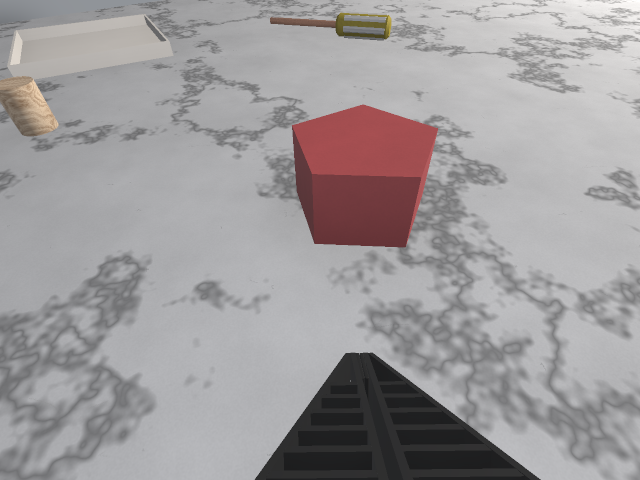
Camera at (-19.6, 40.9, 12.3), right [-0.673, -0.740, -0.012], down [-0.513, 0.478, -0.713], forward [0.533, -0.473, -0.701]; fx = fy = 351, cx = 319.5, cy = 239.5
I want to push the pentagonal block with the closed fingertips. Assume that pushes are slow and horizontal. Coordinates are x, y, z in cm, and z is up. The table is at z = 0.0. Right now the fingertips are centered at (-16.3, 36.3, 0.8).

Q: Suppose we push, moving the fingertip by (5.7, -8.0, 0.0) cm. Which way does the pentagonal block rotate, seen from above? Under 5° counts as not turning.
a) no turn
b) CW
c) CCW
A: c

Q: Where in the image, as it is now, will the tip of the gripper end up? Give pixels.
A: (384, 194)

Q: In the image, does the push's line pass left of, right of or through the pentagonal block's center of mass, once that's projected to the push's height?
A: Right of it

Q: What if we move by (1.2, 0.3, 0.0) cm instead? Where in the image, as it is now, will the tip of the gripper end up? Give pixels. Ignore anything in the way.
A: (329, 347)
